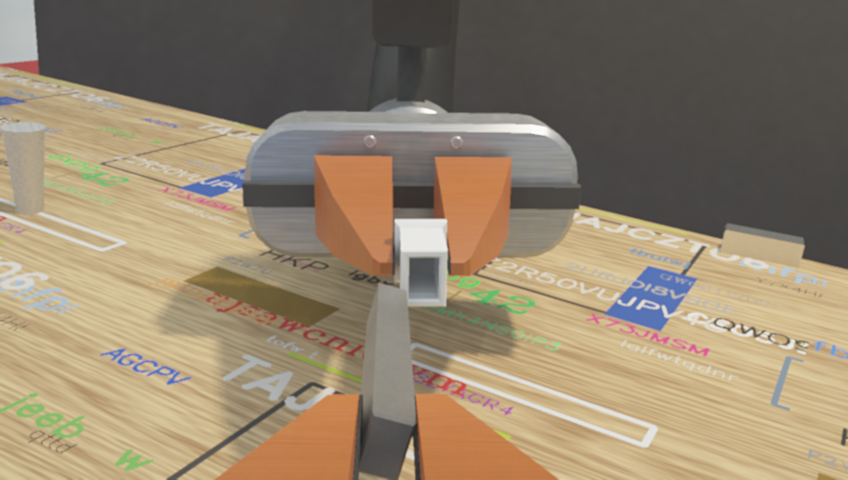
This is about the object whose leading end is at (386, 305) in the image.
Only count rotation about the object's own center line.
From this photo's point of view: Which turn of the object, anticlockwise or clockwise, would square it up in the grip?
Anticlockwise
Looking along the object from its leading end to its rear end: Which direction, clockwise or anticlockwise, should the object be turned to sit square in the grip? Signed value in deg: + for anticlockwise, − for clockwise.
-16
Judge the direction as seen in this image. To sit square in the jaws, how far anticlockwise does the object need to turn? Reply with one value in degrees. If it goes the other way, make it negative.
16
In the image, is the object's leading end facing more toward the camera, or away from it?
Away
